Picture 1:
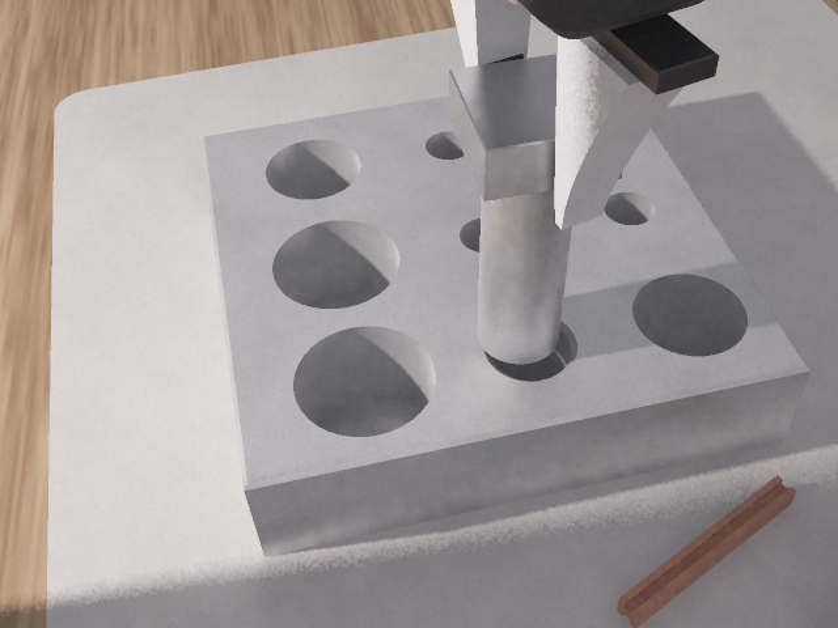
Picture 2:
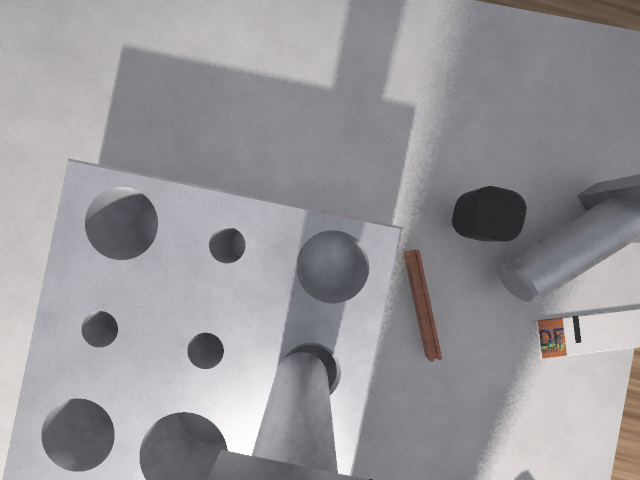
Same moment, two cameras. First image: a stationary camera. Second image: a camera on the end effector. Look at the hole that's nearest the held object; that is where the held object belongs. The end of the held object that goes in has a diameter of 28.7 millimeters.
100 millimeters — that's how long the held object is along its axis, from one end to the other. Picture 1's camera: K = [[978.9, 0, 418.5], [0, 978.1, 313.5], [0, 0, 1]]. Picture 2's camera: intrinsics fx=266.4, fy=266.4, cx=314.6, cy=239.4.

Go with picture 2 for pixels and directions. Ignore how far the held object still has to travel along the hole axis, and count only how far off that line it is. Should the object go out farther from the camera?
No
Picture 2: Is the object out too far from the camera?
Yes
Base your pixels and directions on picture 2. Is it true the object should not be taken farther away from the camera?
Yes
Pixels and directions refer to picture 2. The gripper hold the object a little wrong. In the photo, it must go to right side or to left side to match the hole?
Right side
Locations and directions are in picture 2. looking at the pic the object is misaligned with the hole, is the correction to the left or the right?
to the right
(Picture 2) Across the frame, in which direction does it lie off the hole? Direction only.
left
